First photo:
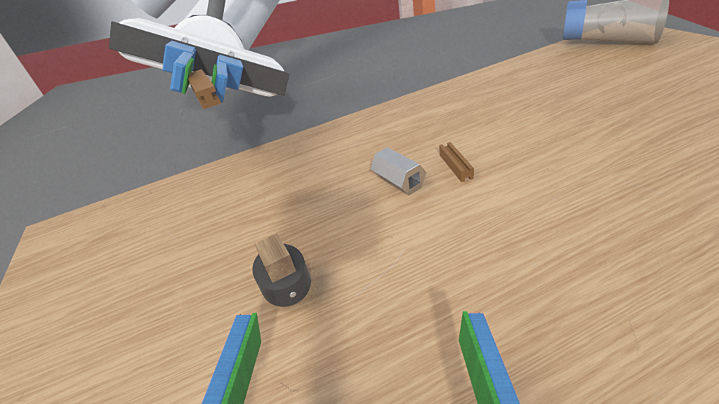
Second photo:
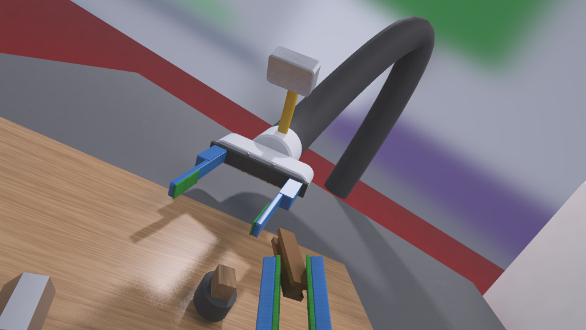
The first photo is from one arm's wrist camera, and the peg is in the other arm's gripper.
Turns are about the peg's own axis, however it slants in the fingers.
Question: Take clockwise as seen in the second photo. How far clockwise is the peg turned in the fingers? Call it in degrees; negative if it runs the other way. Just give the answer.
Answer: +31.8
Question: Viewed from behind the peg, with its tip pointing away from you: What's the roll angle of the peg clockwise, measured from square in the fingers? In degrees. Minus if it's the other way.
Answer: +31.8
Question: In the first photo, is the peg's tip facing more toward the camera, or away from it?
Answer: toward
